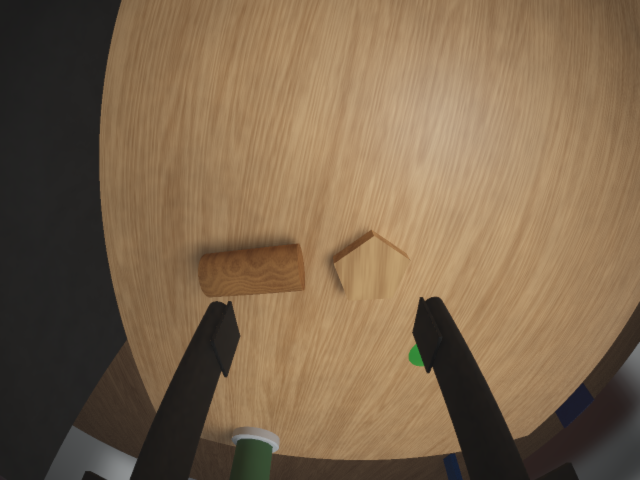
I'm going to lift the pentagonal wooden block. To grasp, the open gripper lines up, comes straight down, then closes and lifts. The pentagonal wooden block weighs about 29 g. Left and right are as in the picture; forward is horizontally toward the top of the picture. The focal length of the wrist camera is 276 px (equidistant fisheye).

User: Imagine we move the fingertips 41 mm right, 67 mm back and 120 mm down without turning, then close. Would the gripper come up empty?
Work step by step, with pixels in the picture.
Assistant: Open fingertips: [319, 292] and [408, 289]
Their height above the table: 6 mm
Way in: clear.
The fingers overlap it by 8 mm from their tips.
Width at the pads: 53 mm
Once gripped, the pads press on it about 20° from head-on.
Weight: about 29 g
Center of mass: [371, 269], 24 mm horizontally from the middle of where it's gripped
The pads can hold that.
Answer: No

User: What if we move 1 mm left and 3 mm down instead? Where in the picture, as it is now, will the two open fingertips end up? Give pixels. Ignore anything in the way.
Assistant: [235, 315] and [412, 312]

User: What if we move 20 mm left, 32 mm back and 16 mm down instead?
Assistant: [221, 338] and [366, 339]

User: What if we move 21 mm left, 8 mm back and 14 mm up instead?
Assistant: [194, 345] and [379, 349]

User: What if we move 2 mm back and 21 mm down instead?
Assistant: [246, 298] and [404, 295]
